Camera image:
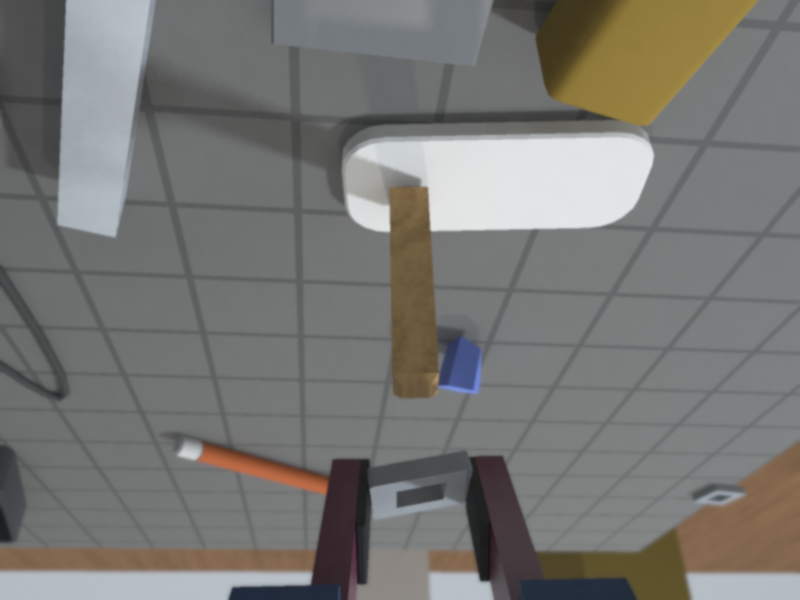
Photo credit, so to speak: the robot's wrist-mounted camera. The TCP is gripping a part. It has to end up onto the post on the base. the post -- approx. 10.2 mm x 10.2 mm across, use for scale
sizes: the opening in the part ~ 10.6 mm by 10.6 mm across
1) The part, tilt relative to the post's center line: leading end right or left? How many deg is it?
9° left
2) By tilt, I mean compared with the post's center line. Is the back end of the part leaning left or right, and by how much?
Right, 9°
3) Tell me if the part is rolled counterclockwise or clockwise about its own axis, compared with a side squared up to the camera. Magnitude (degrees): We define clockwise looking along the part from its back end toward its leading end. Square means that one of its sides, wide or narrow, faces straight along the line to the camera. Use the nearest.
5° clockwise
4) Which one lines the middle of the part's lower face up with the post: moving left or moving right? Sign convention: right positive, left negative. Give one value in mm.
0
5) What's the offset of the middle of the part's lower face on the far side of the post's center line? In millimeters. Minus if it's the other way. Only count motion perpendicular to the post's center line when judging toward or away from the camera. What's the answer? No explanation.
7
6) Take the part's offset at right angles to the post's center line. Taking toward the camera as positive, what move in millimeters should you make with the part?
7 mm
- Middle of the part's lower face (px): (416, 476)
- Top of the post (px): (415, 392)
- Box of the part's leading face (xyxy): [366, 449, 468, 501]
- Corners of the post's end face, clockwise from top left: (401, 386), (429, 385), (429, 397), (401, 398)
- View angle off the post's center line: 64°
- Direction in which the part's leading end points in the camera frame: [-0.18, -0.81, 0.55]
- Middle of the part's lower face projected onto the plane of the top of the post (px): (414, 406)
